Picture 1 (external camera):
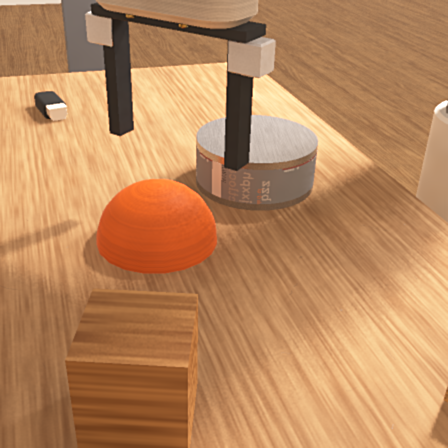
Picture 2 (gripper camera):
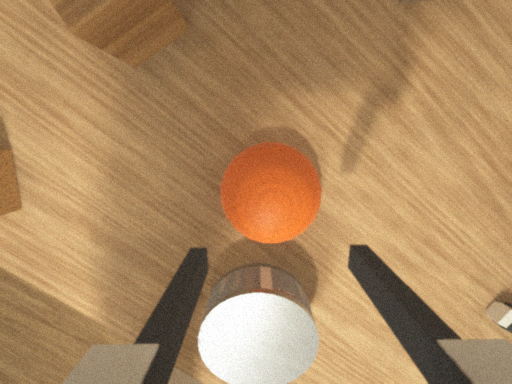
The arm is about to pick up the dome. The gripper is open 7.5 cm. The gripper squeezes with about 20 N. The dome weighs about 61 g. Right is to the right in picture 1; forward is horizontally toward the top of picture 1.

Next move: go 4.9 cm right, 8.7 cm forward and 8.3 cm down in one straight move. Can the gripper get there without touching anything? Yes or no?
No
